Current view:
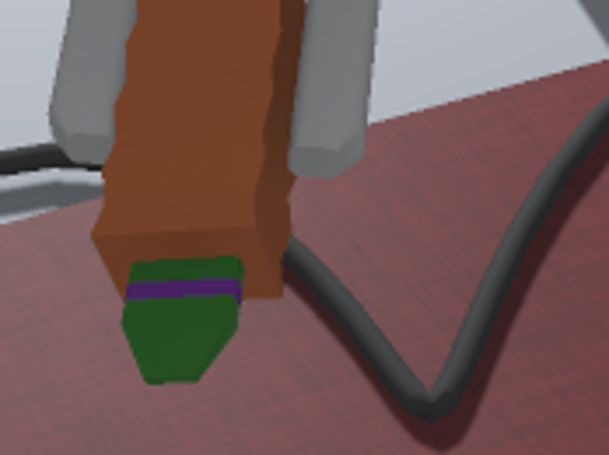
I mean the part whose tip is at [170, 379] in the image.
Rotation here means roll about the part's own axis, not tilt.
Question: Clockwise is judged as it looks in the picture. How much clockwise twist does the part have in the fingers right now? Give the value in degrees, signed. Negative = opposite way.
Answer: -12
